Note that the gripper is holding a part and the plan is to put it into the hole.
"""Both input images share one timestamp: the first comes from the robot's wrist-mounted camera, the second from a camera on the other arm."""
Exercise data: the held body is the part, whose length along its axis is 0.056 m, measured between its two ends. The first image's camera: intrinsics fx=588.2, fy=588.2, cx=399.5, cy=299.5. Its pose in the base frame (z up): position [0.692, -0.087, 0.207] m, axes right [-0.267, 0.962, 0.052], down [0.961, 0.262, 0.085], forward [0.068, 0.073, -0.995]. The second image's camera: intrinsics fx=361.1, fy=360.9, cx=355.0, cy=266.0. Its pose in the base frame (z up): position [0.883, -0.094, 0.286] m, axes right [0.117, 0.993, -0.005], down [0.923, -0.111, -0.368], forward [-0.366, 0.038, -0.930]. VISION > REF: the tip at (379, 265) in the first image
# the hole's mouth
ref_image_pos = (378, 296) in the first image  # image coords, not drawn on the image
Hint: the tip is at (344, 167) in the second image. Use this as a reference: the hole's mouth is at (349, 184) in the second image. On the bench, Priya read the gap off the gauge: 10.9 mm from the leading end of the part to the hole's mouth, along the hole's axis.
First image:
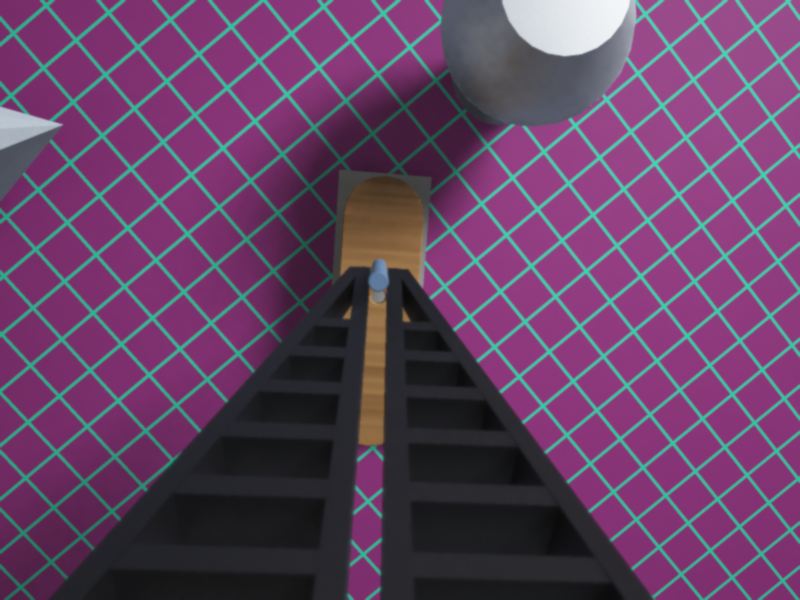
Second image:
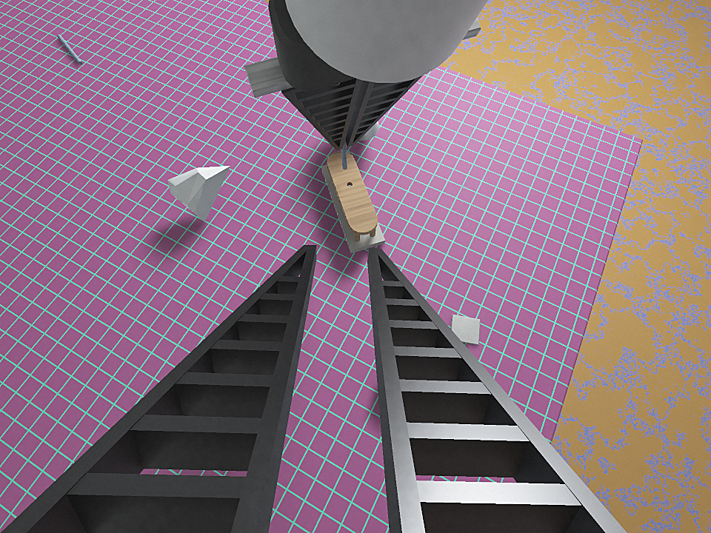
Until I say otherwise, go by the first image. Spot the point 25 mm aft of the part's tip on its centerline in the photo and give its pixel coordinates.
(378, 271)
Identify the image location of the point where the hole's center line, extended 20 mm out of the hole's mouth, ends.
(379, 302)
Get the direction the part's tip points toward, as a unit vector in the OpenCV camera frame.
[-0.03, -0.11, 0.99]
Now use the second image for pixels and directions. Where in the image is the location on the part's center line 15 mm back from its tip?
(344, 156)
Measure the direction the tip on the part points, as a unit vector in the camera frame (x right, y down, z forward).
[0.01, 0.34, 0.94]
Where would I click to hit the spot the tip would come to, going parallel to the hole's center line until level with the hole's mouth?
(345, 175)
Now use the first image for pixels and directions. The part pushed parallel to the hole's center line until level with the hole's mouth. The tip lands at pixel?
(378, 264)
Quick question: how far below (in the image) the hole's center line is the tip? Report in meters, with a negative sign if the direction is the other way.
-0.0100
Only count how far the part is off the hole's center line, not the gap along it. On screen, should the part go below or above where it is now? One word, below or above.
below
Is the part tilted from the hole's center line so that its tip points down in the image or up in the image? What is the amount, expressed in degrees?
2 deg up
